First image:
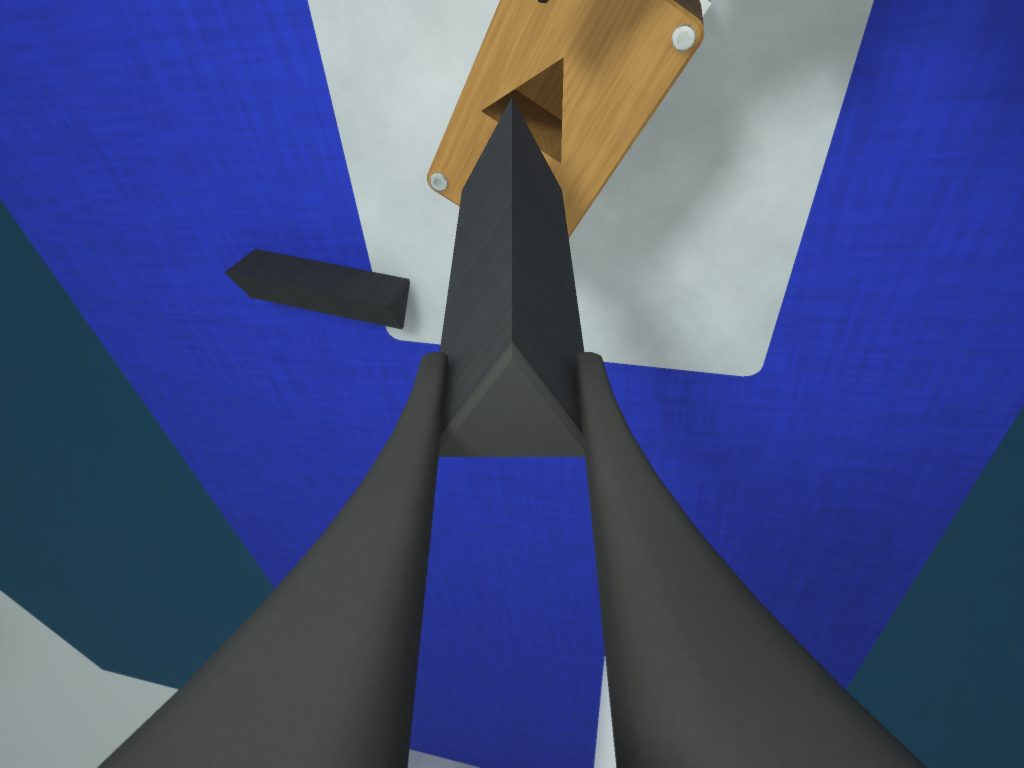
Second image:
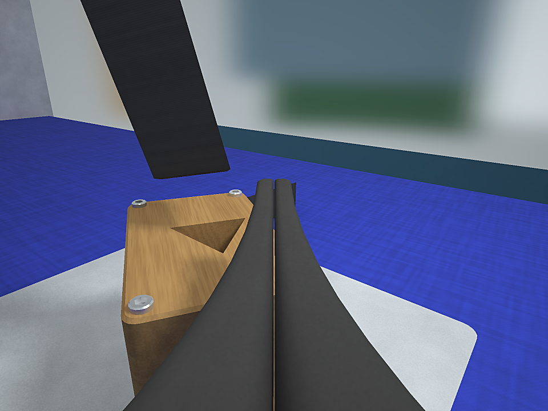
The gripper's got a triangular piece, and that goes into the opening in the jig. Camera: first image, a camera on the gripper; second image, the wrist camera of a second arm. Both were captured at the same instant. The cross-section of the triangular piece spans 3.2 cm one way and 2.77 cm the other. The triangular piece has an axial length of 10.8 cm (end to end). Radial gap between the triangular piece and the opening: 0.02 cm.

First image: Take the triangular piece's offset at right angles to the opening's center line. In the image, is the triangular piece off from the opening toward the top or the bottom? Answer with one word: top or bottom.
bottom
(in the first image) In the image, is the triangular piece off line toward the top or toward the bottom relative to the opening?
Toward the bottom
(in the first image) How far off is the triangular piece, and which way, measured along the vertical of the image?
7.3 mm toward the bottom
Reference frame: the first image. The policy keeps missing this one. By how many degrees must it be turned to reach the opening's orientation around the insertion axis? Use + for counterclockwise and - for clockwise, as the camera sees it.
-27°
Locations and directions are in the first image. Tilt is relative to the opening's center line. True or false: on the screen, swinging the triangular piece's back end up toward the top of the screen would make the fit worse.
False
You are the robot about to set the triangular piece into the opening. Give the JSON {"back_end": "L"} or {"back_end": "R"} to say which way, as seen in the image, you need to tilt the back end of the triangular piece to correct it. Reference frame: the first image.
{"back_end": "L"}
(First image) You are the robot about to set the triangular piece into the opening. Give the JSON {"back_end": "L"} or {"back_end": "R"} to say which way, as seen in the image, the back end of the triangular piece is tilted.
{"back_end": "R"}
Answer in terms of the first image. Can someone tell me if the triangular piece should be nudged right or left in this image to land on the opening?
It should be nudged right.
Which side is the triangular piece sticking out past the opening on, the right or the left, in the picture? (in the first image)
left
